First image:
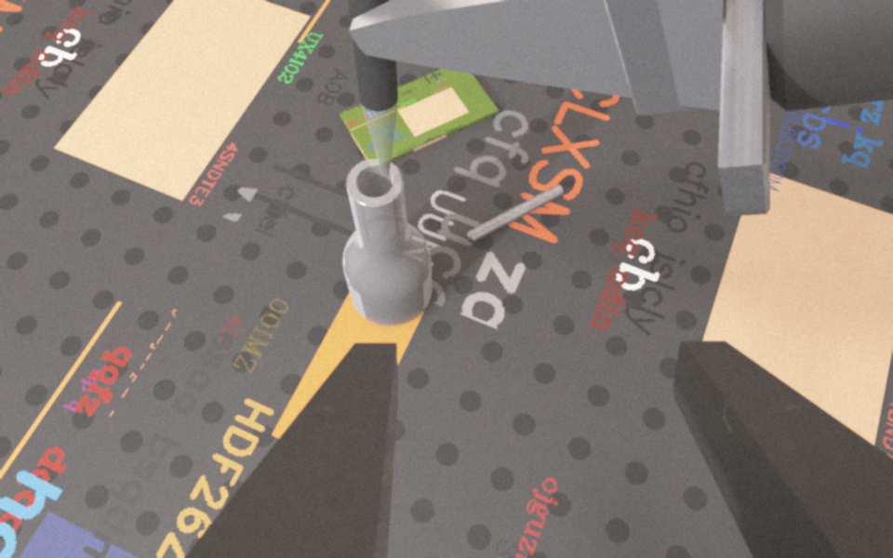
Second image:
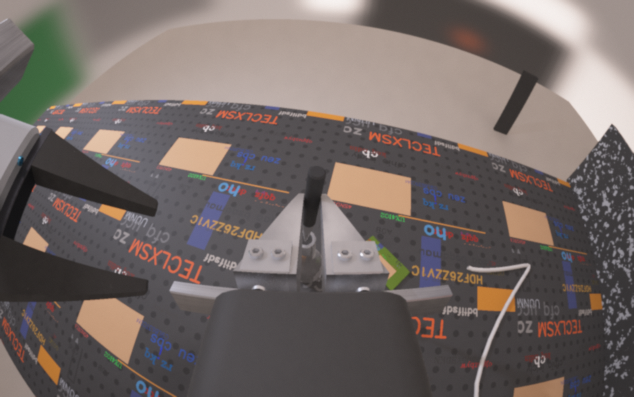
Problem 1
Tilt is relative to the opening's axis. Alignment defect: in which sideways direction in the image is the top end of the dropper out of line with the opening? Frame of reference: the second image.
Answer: Right

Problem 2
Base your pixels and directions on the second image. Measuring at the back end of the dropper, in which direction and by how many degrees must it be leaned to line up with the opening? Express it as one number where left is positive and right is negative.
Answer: +5°

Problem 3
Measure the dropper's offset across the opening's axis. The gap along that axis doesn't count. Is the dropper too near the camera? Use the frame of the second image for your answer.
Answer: Yes

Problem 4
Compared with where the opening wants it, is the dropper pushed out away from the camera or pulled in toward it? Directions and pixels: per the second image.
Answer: Pulled in
